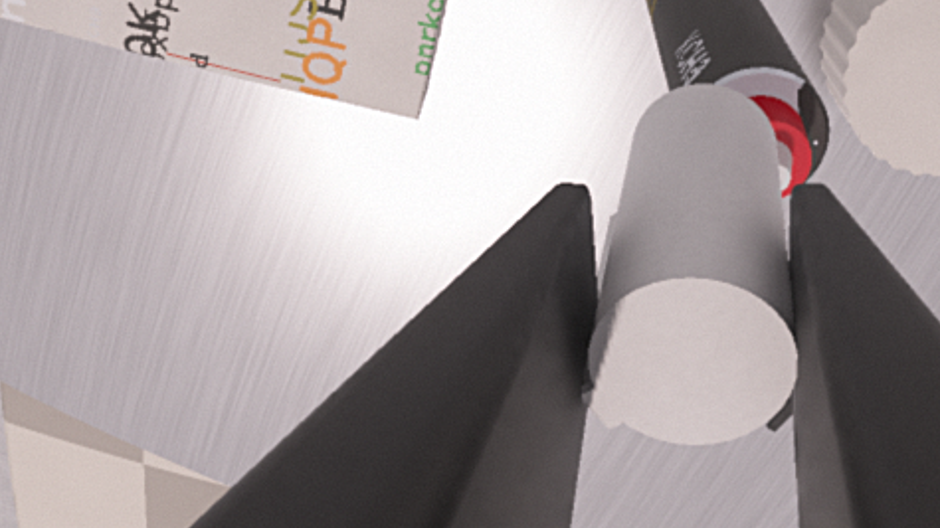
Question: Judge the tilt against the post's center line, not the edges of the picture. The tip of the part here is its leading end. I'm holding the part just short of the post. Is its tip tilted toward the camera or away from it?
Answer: Away from the camera.

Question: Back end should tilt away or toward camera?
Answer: away

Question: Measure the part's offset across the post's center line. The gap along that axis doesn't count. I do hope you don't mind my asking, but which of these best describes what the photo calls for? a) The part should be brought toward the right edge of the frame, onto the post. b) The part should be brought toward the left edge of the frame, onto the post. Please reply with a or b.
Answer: a

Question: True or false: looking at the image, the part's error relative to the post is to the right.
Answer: False

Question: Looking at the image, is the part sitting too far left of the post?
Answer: Yes

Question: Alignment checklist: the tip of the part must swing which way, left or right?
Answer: left

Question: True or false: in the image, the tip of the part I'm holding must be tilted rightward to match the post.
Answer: False

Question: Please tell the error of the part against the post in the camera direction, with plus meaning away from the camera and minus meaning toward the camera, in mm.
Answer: -8.7 mm

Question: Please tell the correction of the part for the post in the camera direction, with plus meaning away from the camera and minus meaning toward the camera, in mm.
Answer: +8.7 mm

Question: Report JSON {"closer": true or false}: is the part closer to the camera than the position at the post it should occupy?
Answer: {"closer": true}
